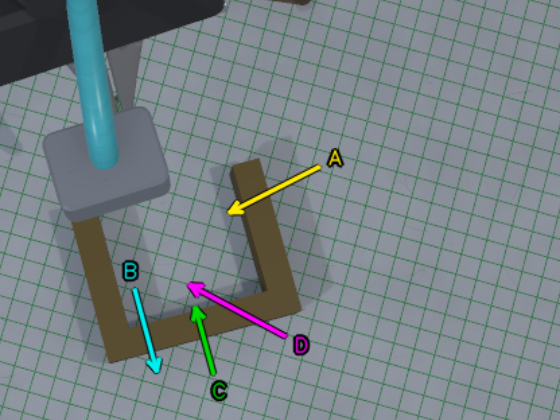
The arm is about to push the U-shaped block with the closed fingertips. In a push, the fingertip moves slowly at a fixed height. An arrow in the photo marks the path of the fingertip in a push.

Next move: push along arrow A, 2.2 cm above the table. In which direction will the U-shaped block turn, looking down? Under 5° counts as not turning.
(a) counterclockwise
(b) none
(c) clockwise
a
